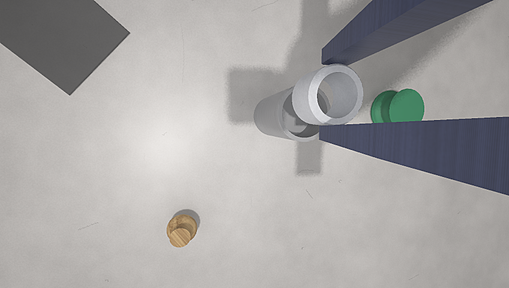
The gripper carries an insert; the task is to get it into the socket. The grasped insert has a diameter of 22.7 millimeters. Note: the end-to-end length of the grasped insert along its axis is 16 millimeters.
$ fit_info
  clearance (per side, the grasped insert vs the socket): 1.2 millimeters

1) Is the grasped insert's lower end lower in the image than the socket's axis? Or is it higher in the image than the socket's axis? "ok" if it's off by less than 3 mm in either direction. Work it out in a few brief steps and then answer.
Leading end at (316,98), socket at (305,113)
Gap along the axis ≈ 14.5 mm
Pushed straight in, it lands at (301,101)
Its miss has a component of 11.9 px toward the top of the picture
Scale that way ≈ 1.99 px/mm
Offset = 11.9 / 1.99 = 6.0 mm
Answer: higher

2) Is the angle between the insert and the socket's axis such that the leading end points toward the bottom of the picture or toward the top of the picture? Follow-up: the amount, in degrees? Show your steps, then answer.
Leading end at (316,98)
10 mm back along its center line: (328,96)
If it were straight, that would be at (328,95)
The difference has a component of 1.0 px toward the bottom of the picture
At about 2.58 px/mm, that's 1.0 / 2.58 = 0.4 mm
Its rear end leans asin(0.4 / 10) = 2° that way, so its leading end points toward the top of the picture
Answer: 2° up

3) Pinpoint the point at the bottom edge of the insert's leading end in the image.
(318,124)

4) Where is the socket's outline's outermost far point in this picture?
(327,109)

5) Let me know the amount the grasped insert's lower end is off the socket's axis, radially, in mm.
6.1
